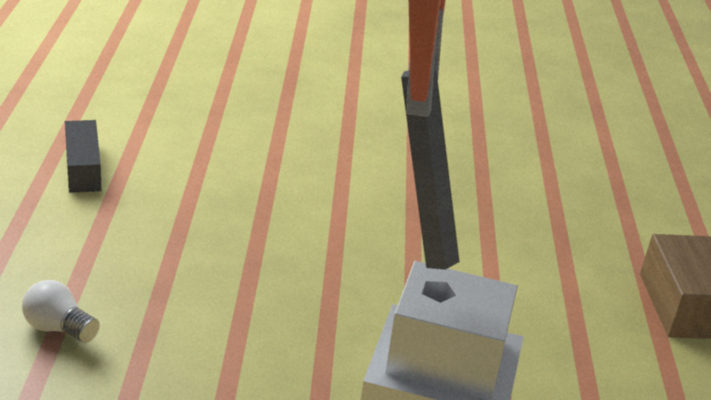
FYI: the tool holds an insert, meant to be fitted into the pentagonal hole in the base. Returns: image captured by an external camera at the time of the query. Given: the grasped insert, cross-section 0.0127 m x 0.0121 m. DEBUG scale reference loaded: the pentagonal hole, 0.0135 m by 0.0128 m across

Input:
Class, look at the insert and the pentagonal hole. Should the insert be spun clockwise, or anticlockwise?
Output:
clockwise
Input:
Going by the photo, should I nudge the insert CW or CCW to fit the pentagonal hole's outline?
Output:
Nudge it 4° CW.
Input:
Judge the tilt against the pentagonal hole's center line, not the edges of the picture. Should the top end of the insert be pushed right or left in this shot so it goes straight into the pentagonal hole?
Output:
Right.
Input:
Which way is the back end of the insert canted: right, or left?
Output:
It's canted left.
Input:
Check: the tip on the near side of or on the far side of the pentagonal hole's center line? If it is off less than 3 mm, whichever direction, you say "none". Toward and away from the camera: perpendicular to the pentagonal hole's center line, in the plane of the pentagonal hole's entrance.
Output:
near side
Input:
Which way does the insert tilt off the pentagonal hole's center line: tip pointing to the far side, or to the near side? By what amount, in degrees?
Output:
12° to the near side
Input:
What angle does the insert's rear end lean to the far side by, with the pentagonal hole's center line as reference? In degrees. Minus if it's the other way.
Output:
12
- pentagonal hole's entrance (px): (438, 291)
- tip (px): (441, 263)
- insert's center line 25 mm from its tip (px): (433, 199)
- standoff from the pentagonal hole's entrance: 16.5 mm
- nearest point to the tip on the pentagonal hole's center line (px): (444, 256)
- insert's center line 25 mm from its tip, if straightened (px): (451, 207)
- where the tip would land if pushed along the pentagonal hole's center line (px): (435, 297)
